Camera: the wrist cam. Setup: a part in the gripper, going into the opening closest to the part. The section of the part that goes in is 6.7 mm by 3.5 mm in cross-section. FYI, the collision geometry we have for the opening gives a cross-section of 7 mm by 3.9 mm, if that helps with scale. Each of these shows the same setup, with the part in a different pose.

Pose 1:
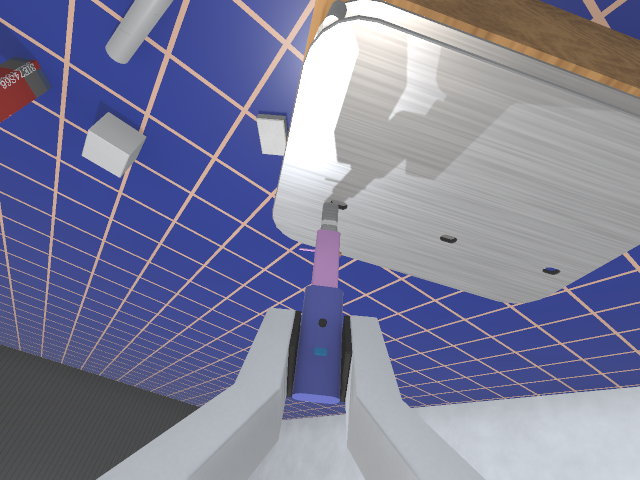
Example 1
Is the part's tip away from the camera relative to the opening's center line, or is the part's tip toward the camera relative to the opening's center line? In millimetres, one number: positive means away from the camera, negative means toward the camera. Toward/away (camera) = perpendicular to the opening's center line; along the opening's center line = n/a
+0.9

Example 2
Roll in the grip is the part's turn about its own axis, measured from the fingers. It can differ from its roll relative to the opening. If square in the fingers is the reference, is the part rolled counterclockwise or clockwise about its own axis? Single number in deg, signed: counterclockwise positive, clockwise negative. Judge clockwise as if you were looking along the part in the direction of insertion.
-3
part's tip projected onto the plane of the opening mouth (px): (330, 204)

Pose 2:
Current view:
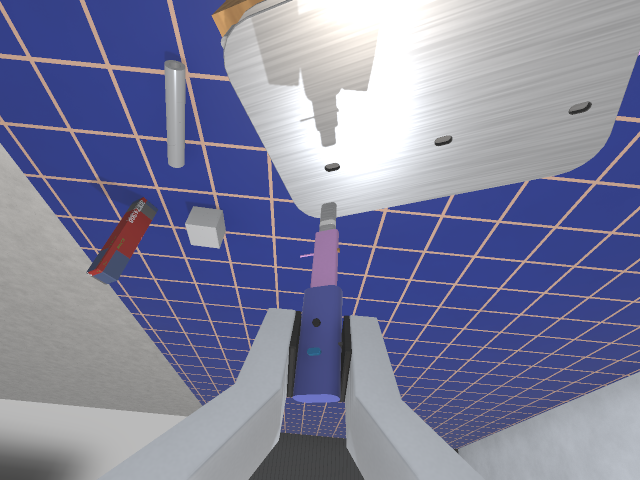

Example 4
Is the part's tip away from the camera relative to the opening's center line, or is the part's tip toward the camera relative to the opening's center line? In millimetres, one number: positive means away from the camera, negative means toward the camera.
+0.1

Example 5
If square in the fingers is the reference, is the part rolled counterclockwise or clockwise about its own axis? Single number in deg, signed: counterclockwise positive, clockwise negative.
+22
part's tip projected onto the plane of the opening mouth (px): (331, 167)

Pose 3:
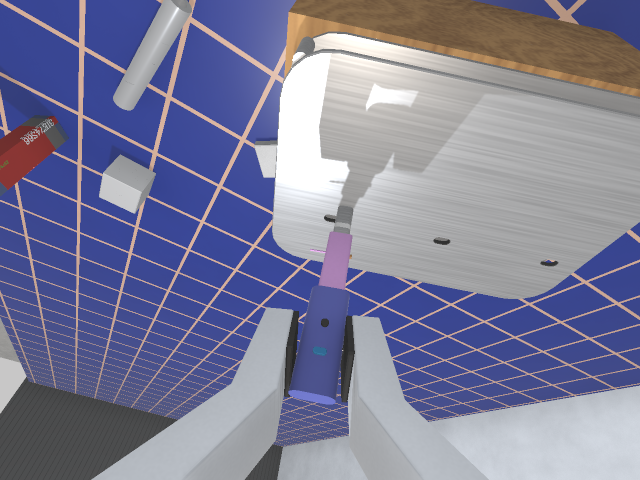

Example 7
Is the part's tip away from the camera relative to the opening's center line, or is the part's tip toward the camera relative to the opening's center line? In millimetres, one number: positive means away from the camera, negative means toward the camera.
-7.9

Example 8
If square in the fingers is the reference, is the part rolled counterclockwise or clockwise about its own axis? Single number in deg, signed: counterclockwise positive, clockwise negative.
0
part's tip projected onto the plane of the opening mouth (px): (345, 207)

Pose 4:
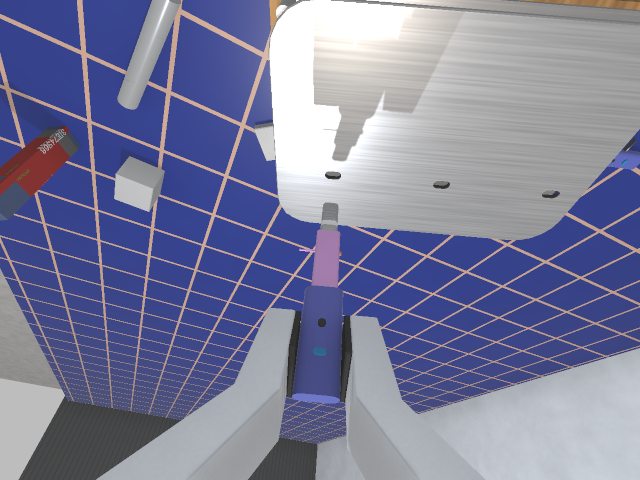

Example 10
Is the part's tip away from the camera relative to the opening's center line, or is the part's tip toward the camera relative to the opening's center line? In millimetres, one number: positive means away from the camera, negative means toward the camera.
0.0

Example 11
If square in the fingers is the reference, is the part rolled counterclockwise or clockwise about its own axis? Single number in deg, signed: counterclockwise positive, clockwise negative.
0
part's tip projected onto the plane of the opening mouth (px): (333, 175)

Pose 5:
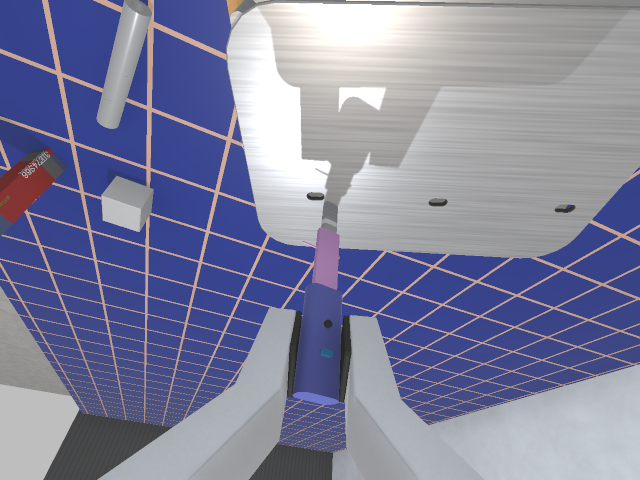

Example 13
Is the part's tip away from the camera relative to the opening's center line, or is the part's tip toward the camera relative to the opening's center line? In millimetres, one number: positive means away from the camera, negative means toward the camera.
+3.4

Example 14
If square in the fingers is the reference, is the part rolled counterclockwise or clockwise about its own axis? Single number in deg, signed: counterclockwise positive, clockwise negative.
-27
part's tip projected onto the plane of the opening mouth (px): (330, 204)

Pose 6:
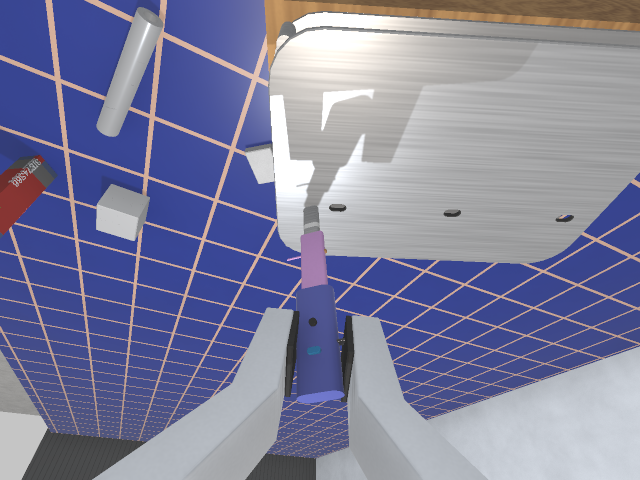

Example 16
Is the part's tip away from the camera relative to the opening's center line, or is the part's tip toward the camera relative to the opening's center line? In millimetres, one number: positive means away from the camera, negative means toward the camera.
-0.8

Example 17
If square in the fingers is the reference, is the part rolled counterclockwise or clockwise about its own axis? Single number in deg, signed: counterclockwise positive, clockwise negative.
+20
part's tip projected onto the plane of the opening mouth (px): (310, 206)

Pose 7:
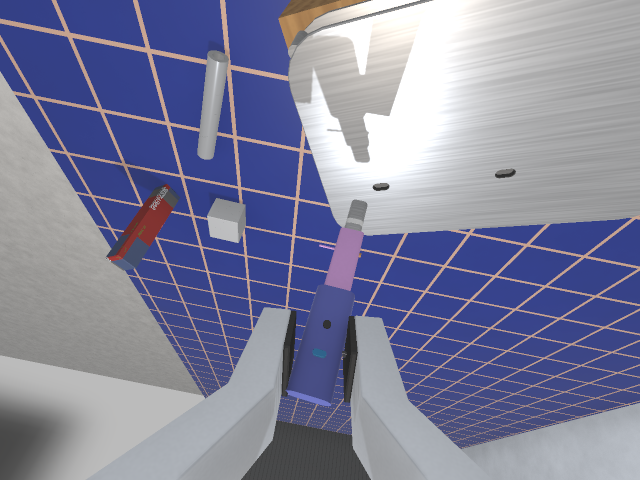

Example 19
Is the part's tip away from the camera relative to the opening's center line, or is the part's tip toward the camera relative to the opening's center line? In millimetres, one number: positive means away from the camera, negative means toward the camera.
-5.8

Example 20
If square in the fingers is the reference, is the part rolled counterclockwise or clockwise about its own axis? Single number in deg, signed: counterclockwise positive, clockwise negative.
0
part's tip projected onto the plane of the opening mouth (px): (362, 175)

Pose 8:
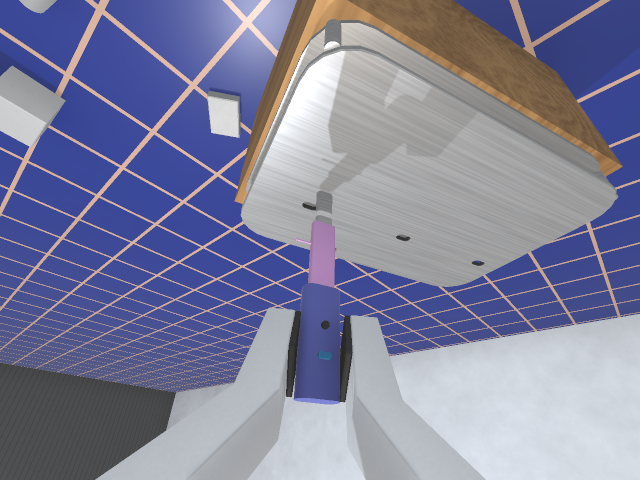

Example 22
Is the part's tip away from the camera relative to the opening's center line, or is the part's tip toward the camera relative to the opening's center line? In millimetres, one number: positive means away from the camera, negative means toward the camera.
-11.4

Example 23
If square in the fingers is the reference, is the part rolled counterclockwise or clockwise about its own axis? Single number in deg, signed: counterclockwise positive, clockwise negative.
-22
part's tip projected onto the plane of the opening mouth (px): (324, 189)
